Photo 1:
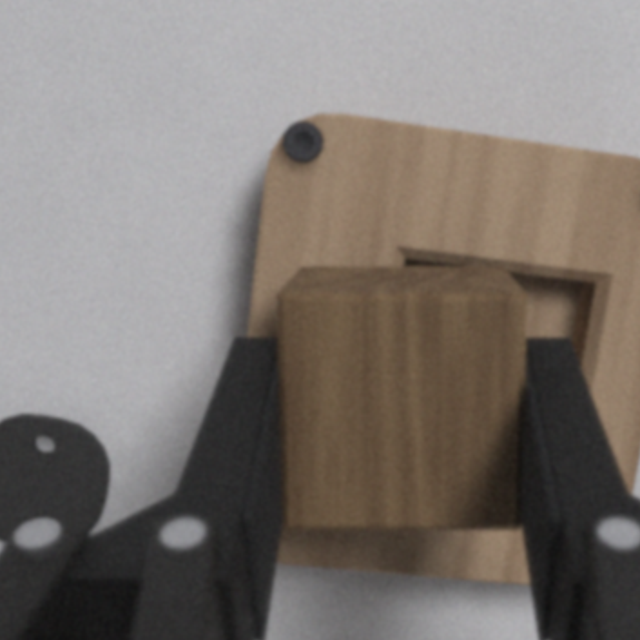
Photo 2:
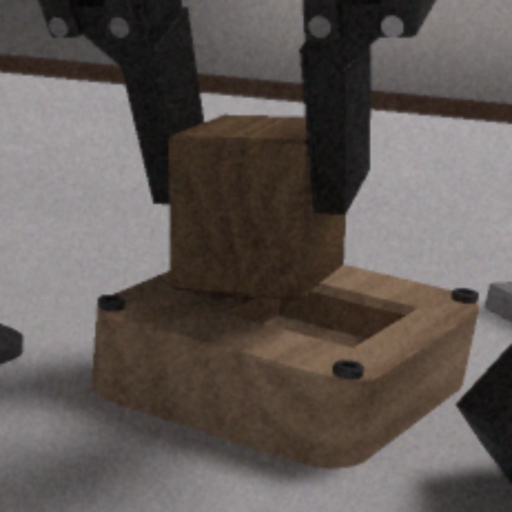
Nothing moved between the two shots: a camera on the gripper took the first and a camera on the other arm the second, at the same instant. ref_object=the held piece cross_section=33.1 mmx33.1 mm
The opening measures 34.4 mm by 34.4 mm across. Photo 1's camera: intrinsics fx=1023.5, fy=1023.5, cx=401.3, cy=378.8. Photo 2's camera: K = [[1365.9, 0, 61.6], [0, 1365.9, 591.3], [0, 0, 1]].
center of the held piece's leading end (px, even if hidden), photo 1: [401, 363]
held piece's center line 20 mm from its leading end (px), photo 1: [401, 389]
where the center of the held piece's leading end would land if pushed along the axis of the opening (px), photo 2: [256, 293]
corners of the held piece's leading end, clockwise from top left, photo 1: [307, 271], [495, 271], [492, 452], [311, 452]
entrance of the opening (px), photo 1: [488, 369]
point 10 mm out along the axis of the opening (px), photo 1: [500, 381]
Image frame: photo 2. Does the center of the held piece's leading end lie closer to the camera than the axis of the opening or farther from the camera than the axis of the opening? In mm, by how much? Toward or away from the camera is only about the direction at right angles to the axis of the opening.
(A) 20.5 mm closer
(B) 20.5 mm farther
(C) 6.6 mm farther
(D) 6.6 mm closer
C
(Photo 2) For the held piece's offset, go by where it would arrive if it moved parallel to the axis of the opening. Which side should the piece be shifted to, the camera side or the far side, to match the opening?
The camera side, 6.6 mm.
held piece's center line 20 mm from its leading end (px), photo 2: [260, 196]
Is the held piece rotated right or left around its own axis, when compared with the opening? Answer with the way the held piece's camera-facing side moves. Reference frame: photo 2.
right
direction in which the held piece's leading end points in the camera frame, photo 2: [0.05, 0.89, 0.46]
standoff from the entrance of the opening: 3.6 mm
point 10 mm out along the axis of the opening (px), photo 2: [320, 267]
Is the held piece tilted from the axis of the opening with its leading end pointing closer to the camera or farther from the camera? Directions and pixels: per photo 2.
closer
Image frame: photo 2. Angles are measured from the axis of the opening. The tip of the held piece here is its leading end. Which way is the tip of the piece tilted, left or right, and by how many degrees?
Right, 6 degrees
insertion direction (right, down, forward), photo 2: [-0.05, 0.86, 0.51]
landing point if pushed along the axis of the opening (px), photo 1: [399, 359]
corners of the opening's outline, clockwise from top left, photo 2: [217, 308], [284, 276], [408, 307], [348, 343]
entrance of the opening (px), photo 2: [314, 308]
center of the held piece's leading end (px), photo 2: [258, 279]
